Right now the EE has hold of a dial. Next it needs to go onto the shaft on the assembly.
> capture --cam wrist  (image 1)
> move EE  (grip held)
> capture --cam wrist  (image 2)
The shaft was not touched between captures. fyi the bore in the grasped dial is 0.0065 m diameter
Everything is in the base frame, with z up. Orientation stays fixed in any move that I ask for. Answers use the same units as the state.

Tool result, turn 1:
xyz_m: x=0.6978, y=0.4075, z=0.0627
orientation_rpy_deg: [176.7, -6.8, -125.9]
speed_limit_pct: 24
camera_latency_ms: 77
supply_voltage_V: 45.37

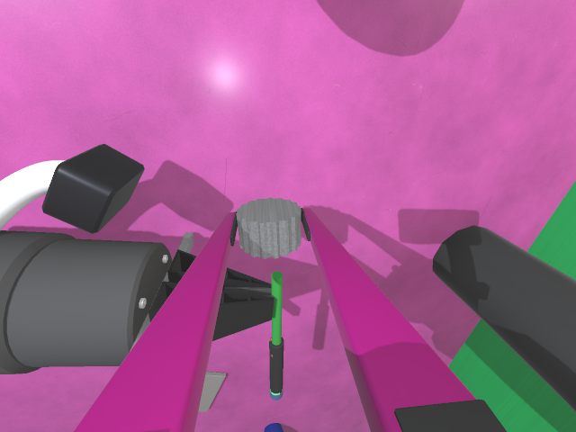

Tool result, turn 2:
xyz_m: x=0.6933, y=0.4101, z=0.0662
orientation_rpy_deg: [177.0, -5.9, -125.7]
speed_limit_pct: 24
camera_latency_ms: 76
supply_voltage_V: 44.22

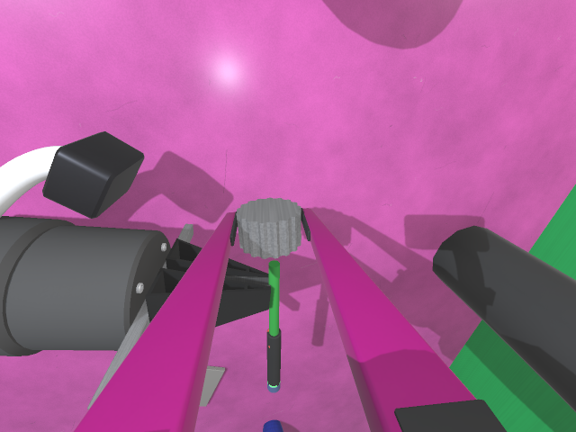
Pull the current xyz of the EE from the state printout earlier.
x=0.6933, y=0.4101, z=0.0662

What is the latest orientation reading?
[177.0, -5.9, -125.7]

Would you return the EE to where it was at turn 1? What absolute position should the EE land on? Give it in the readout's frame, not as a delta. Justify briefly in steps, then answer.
Now at x=0.6933, y=0.4101, z=0.0662
Move by x=0.0045, y=-0.0026, z=-0.0035
x: 0.6933 + 0.0045 = 0.6978
y: 0.4101 - 0.0026 = 0.4075
z: 0.0662 - 0.0035 = 0.0627
Answer: x=0.6978, y=0.4075, z=0.0627
